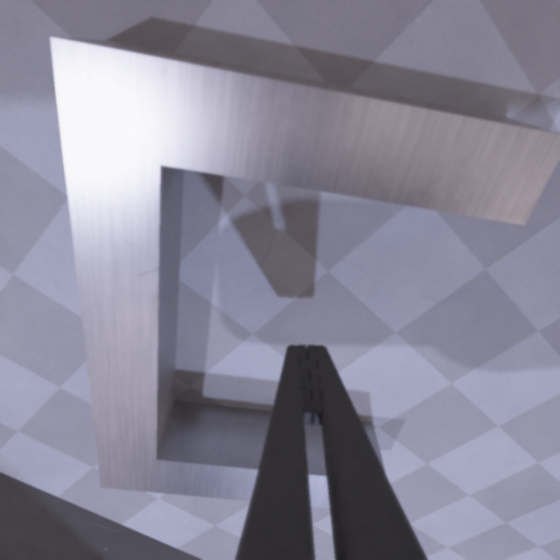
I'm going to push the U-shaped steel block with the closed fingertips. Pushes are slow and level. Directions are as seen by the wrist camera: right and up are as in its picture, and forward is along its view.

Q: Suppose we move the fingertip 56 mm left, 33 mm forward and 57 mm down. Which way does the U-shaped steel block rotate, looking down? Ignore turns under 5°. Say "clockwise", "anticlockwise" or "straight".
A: clockwise
